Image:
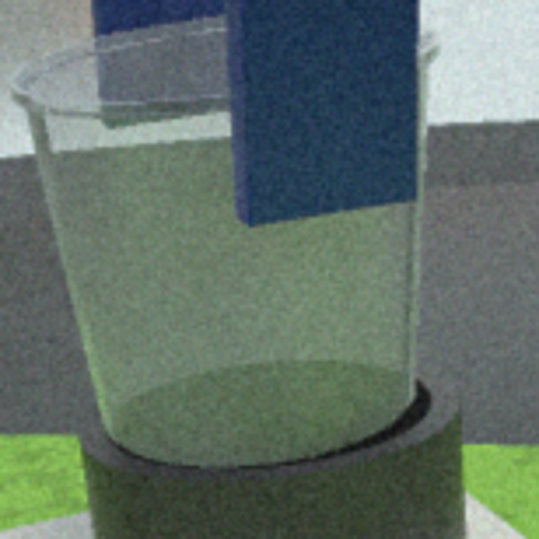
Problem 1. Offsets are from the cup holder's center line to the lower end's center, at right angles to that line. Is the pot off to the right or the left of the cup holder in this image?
The left
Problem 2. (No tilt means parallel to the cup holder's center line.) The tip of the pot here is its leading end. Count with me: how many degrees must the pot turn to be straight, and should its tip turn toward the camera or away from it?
4.4 degrees, toward the camera.
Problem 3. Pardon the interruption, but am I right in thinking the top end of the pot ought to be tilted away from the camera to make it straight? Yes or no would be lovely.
Yes
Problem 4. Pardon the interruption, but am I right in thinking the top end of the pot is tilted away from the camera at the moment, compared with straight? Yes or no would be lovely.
No
